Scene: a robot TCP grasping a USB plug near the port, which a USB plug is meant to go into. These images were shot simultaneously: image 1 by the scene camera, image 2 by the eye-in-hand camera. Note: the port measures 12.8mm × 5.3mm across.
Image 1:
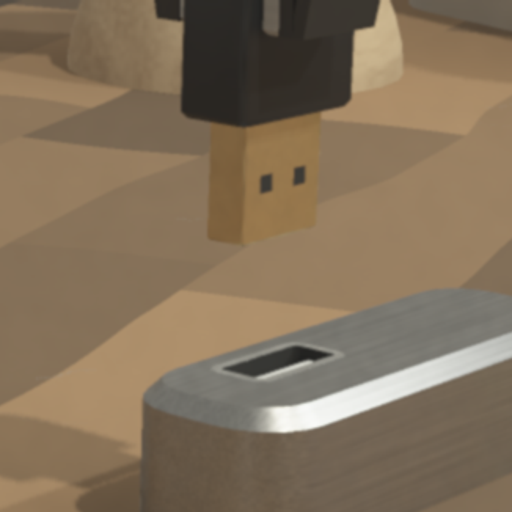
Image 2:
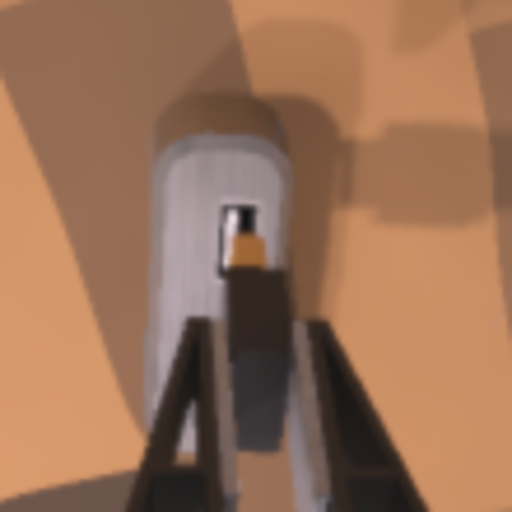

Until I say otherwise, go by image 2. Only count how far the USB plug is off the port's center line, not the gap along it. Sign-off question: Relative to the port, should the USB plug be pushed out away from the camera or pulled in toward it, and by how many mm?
Out away from the camera, 3.5 mm
